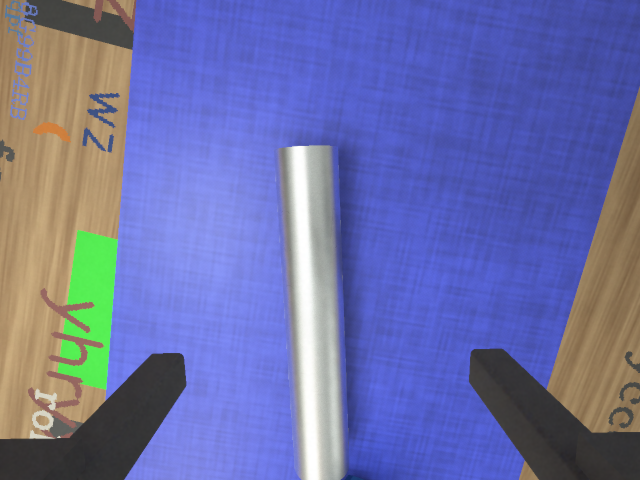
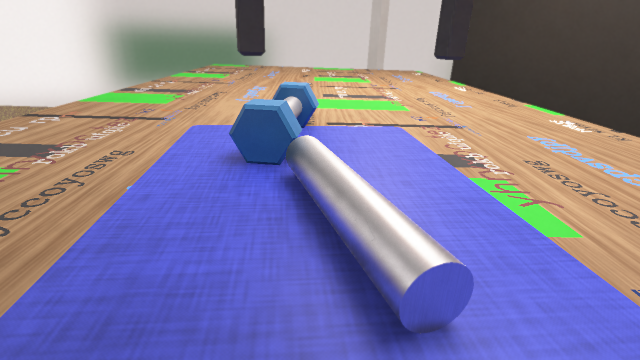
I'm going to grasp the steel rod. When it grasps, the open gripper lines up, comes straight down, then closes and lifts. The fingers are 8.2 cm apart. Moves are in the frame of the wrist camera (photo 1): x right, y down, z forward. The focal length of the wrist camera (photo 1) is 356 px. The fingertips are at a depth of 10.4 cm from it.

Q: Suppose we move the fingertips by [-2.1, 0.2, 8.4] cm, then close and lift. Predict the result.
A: It's held firmly, and lifts cleanly.

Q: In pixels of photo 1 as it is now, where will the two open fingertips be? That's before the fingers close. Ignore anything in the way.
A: [206, 315] and [360, 313]

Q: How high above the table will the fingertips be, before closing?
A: 0.9 cm

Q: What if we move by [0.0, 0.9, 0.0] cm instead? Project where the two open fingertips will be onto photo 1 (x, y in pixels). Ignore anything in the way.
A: [187, 398] and [467, 395]

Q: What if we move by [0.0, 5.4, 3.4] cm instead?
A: [220, 473] and [430, 471]

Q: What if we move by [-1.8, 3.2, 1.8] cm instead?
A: [154, 440] and [391, 437]

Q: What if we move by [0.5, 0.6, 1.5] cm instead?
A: [218, 369] and [463, 366]

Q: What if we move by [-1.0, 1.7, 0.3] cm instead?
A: [157, 419] and [428, 415]
